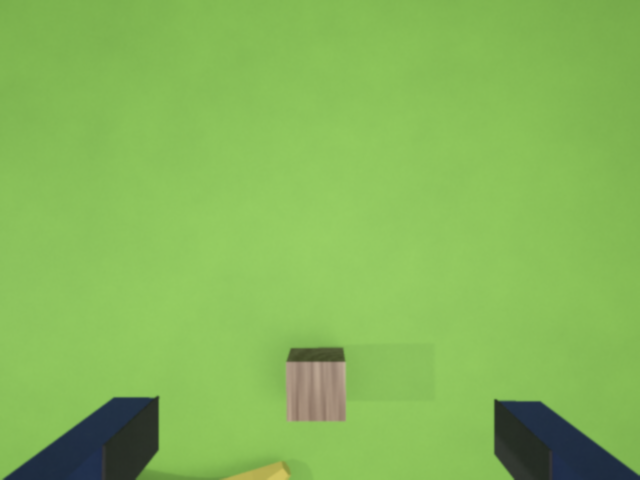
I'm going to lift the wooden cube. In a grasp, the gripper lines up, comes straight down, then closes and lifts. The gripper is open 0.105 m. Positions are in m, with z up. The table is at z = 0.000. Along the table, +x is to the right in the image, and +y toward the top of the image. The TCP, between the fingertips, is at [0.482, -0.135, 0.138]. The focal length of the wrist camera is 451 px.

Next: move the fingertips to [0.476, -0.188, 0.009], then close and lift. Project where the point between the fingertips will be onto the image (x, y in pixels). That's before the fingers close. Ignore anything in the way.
[315, 426]

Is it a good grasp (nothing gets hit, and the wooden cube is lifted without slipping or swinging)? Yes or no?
No
